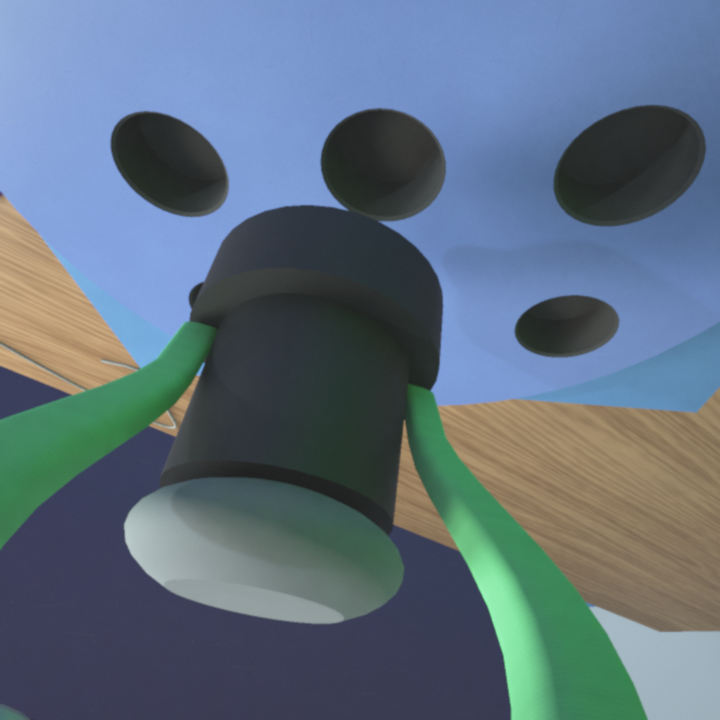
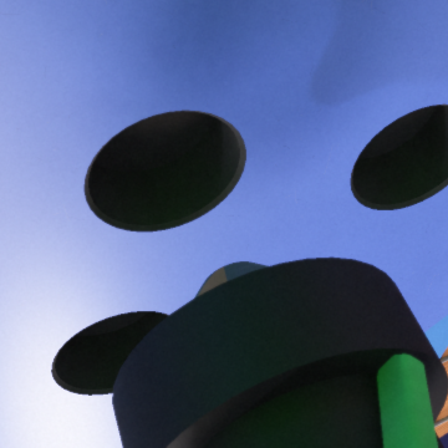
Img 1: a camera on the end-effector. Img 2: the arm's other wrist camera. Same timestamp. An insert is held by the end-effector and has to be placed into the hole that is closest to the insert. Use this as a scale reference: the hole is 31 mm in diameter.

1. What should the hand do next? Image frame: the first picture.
Shift the insert 6.4 mm right and 10.7 mm towards the camera. Then guide it straight in.

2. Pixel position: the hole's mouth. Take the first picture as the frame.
[382, 170]

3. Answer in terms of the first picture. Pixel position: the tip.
[339, 250]

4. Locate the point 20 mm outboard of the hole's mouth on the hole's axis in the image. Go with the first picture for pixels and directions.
[372, 219]

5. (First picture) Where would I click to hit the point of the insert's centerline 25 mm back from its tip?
[321, 325]

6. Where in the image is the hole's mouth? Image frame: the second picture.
[167, 174]

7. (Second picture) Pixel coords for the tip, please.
[232, 283]

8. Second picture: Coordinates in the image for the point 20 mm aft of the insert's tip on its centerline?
[268, 373]

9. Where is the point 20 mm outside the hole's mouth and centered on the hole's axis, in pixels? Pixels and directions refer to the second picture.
[196, 250]

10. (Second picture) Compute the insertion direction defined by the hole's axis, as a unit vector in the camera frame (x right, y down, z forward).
[-0.34, -0.64, 0.69]

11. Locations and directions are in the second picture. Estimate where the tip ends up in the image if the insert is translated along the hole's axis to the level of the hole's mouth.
[199, 203]

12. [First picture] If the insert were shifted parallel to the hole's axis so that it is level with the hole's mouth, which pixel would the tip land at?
[352, 198]

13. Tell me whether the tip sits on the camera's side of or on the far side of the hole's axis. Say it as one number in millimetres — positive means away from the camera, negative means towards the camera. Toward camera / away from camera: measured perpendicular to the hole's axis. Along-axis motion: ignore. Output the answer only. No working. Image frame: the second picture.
11.9

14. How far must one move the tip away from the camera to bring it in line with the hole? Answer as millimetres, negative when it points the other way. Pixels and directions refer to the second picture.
-11.9
